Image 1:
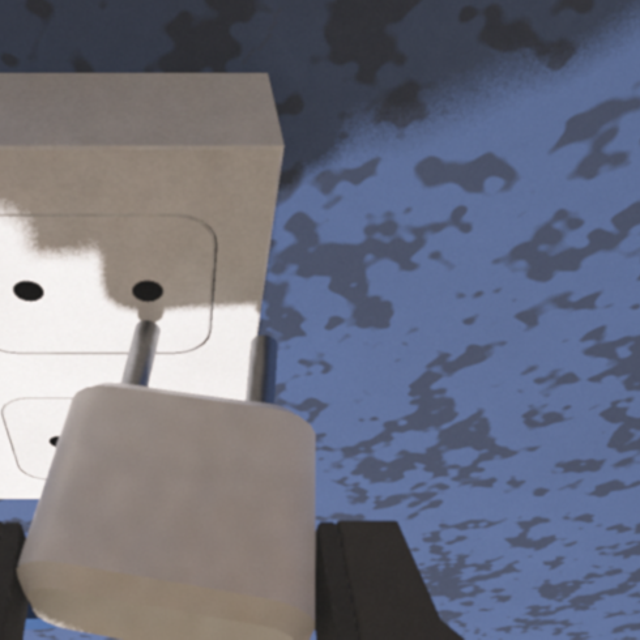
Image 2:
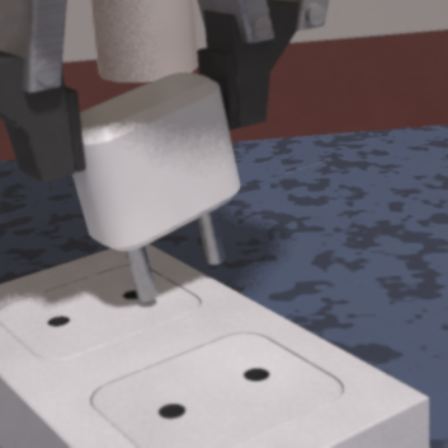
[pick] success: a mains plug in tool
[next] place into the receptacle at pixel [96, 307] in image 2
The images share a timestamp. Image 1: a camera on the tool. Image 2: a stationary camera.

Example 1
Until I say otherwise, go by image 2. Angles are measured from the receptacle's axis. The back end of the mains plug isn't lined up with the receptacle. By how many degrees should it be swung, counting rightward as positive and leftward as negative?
+8°

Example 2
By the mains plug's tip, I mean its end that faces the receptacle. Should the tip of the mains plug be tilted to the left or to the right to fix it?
The tip should be tilted to the left.

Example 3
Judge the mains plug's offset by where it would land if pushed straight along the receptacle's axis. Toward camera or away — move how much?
3.1 mm toward the camera.

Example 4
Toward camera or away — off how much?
3.1 mm away from the camera.

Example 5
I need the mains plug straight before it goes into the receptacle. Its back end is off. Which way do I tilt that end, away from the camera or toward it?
Away from the camera.

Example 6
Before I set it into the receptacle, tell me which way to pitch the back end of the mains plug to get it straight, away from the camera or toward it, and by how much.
Away from the camera by 5°

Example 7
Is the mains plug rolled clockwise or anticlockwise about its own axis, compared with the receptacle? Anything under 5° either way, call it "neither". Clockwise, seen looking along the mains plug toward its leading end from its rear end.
neither
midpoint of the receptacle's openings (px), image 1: x=88, y=291
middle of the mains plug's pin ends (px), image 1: x=205, y=334
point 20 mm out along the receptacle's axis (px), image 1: x=74, y=397
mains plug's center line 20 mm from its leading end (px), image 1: x=188, y=443
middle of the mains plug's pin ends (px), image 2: x=183, y=279
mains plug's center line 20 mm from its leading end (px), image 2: x=163, y=200
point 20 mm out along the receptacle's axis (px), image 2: x=86, y=223
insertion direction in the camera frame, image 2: [0.09, 0.95, 0.29]
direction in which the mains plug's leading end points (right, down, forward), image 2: [0.23, 0.90, 0.37]
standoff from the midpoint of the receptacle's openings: 3.2 mm
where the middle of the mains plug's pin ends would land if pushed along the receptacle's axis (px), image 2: x=184, y=292
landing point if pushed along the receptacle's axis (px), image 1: x=205, y=319
